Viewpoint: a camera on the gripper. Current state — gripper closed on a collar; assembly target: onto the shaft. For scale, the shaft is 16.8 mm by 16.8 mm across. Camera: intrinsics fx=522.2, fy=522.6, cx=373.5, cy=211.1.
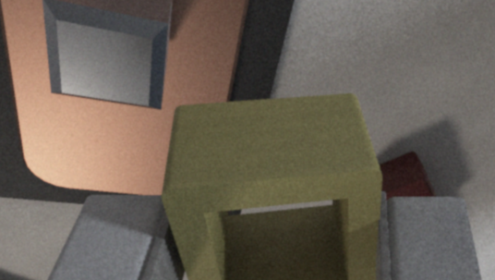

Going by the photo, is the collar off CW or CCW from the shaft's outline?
It's off 17° CCW.
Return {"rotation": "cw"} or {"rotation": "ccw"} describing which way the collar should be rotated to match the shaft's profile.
{"rotation": "cw"}
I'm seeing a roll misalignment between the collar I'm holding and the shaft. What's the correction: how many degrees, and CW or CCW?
17° CW
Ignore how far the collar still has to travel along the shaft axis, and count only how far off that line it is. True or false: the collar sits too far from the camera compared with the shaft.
True
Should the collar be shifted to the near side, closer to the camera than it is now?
Yes
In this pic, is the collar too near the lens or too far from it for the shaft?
Too far
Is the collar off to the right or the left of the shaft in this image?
The right
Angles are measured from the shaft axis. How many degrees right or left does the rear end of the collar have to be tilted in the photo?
2° right.
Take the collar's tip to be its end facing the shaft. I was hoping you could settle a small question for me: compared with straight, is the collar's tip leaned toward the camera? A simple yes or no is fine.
No
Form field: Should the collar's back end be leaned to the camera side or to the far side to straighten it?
The back end should be leaned 5° to the far side.
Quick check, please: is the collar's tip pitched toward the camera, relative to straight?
No
